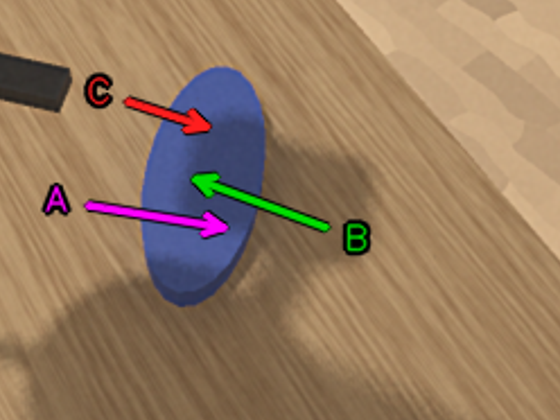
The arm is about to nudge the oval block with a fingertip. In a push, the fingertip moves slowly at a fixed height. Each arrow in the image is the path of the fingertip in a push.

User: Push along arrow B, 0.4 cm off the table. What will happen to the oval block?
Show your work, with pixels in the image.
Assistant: The push goes from [325, 227] to [195, 179].
In the image, it goes mostly left.
The center of mass is at [204, 180].
The push's line passes through the center of mass.
Pushing left, through the center of mass, slides it with almost no turn.
Answer: It slides along with almost no turn.
